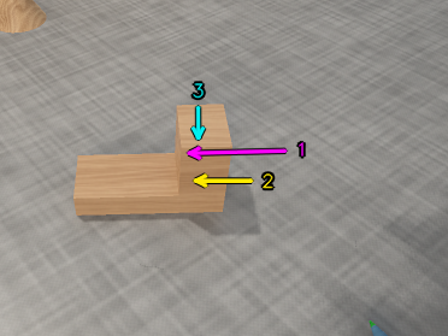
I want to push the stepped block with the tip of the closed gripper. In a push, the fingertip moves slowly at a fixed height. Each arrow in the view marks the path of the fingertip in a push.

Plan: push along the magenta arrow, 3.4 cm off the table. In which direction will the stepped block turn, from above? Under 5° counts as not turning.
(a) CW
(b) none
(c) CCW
a
